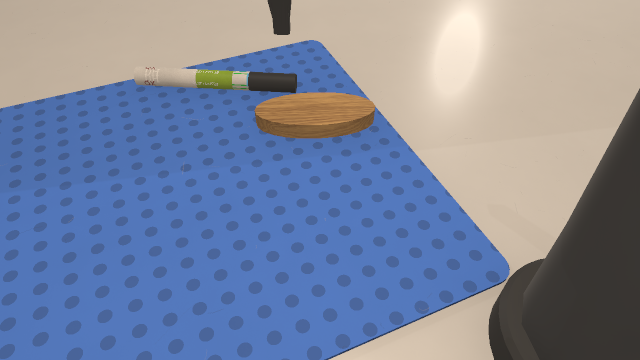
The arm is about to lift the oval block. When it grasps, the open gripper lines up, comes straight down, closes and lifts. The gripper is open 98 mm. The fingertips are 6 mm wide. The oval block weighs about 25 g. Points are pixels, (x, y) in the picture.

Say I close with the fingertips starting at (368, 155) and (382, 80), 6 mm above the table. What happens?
It slips out as the fingers close.
